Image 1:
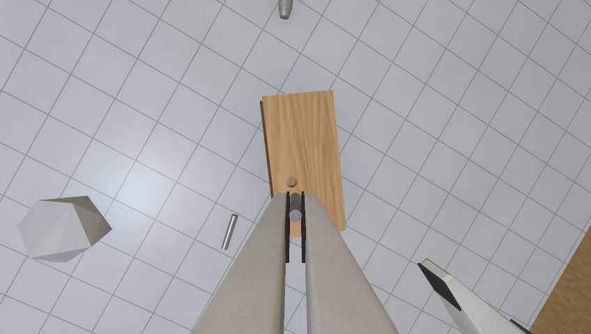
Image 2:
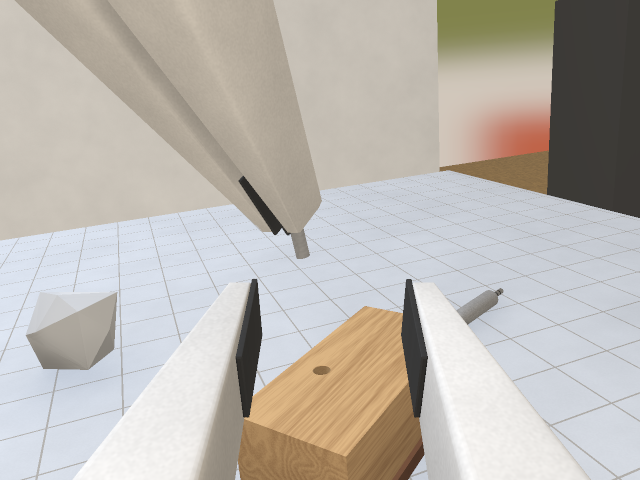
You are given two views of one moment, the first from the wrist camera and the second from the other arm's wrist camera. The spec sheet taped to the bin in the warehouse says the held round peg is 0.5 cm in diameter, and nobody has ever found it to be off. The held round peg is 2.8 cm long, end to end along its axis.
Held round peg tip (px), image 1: [295, 197]
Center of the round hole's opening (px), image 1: [292, 182]
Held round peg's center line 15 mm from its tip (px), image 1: [295, 206]
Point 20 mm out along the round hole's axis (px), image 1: [295, 186]
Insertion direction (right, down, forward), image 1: [-0.11, -0.08, 0.99]
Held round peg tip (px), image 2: [303, 256]
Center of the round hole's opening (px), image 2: [321, 369]
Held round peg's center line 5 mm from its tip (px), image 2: [300, 243]
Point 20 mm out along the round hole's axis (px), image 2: [317, 323]
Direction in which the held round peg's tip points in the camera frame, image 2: [0.21, 0.94, 0.28]
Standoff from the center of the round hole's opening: 47 mm
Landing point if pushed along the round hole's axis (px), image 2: [313, 369]
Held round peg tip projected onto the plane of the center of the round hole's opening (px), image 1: [287, 184]
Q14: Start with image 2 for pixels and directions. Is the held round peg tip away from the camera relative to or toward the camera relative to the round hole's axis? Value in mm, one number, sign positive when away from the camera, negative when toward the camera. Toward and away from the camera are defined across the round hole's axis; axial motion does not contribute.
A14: 1
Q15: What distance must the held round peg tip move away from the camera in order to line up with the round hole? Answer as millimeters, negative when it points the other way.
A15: -1
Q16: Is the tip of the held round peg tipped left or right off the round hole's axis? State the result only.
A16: Right
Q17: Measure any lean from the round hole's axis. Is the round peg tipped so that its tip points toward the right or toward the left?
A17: Its tip points toward the right.
